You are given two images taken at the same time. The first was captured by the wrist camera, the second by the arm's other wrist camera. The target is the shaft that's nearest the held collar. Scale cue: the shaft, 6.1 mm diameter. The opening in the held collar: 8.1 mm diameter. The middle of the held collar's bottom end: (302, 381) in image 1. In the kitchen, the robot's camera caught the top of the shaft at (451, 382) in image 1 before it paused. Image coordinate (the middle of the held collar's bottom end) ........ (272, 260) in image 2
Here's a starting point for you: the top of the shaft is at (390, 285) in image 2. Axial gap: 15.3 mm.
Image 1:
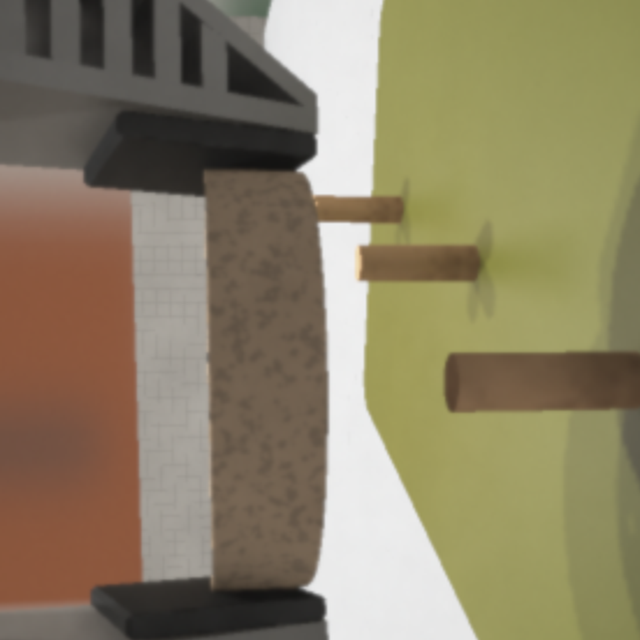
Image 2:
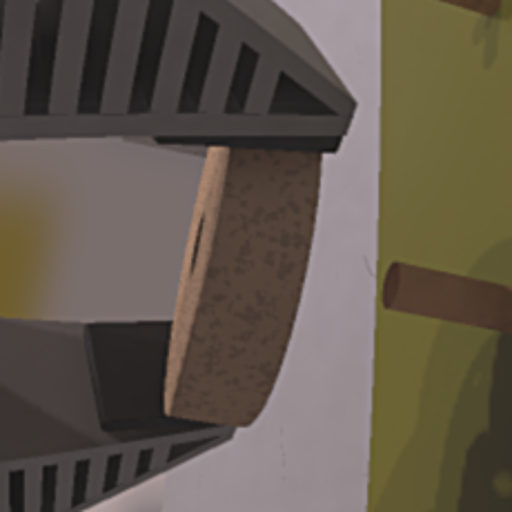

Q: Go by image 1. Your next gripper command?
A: It's lined up and straight, so guide it straight on.
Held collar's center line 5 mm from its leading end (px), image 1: (252, 381)
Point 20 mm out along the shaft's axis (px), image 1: (255, 385)
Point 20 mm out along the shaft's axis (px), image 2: (233, 253)
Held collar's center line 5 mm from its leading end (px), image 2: (232, 252)
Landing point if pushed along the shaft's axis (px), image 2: (391, 284)
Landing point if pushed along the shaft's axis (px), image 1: (451, 379)
